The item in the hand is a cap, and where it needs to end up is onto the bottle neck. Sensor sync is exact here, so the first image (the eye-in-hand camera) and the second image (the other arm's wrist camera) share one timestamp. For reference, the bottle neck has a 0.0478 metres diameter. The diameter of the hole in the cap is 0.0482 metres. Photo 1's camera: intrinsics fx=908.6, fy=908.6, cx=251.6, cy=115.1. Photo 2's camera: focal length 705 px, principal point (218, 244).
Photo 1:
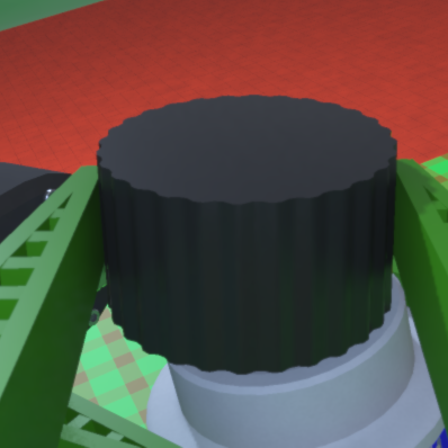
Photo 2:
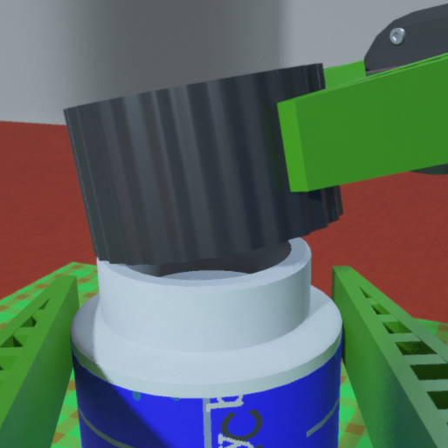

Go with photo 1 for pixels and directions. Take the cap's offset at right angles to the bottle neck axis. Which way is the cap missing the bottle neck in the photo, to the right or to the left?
It's missing it to the left.
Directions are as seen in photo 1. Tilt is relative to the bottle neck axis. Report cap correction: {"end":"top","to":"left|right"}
{"end":"top","to":"left"}
